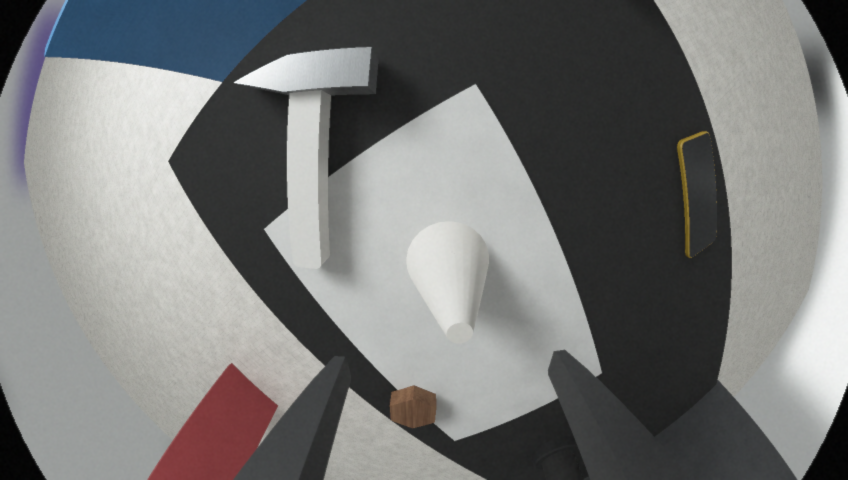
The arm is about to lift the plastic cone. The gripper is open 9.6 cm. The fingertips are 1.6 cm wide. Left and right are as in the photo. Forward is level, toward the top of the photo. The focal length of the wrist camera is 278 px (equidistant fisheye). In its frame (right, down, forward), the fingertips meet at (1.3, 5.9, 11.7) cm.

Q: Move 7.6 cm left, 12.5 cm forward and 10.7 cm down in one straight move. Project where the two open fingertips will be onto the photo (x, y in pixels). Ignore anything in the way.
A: (282, 120) and (404, 106)

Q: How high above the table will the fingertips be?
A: 3.3 cm

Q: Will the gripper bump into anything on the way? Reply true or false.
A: false
